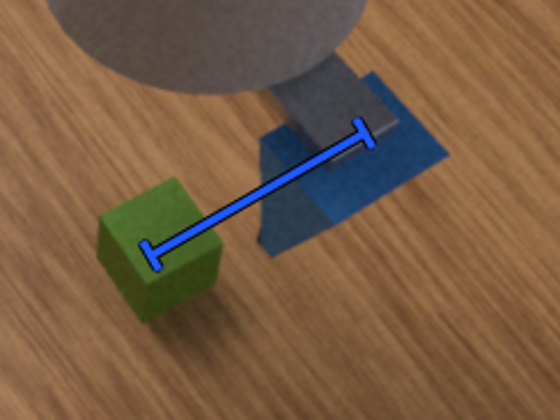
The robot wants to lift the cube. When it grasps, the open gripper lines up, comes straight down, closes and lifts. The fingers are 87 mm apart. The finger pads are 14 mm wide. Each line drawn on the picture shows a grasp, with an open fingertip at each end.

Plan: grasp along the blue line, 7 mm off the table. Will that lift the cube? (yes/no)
no
